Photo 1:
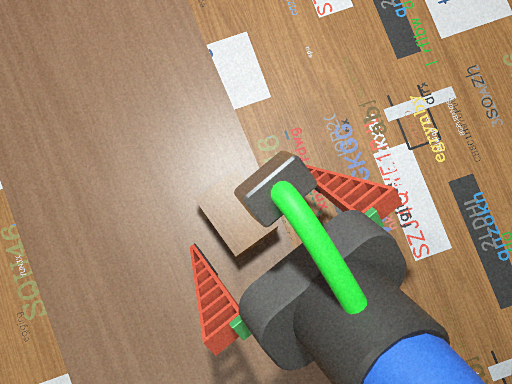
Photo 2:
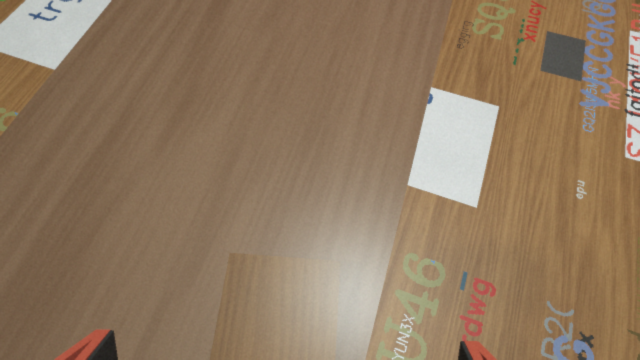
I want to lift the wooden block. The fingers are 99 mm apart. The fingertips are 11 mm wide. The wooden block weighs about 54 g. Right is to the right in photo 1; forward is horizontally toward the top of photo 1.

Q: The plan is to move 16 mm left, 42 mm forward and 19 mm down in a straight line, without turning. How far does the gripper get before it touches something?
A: All the way
